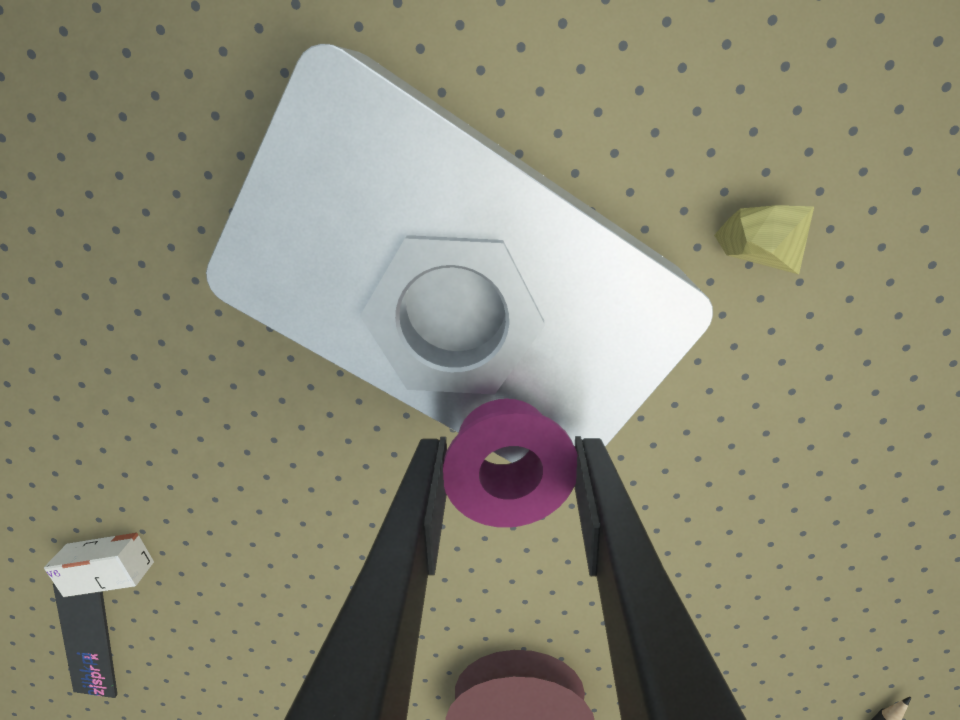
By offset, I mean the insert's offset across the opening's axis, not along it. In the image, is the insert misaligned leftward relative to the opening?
No
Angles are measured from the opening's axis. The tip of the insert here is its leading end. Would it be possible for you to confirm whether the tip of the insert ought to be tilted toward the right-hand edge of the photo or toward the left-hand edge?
It ought to be tilted toward the right-hand edge.
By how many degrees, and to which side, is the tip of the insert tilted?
7° to the left
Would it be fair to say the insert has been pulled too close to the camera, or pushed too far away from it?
pushed
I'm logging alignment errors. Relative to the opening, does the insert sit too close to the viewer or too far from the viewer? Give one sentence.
It sits too far from the viewer.
